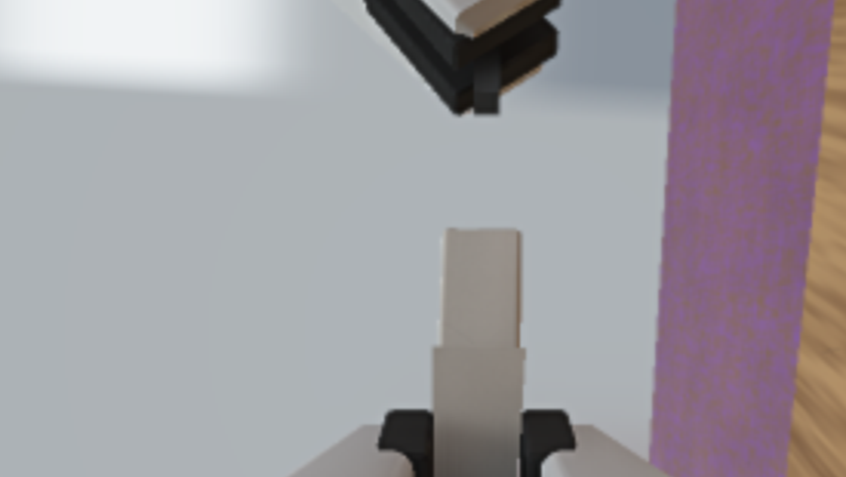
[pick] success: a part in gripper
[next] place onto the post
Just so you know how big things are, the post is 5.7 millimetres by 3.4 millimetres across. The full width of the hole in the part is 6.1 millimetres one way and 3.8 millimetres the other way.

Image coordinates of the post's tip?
(487,103)

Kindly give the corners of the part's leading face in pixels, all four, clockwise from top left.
(442,227), (522,228), (519,272), (444,270)

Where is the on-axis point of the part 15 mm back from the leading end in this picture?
(479,361)

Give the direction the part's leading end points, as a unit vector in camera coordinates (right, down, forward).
[0.02, -0.91, 0.40]

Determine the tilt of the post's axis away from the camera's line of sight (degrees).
58

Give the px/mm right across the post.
7.6

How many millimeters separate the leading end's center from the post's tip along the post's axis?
22.0 mm

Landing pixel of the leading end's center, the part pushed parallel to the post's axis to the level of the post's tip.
(481,99)
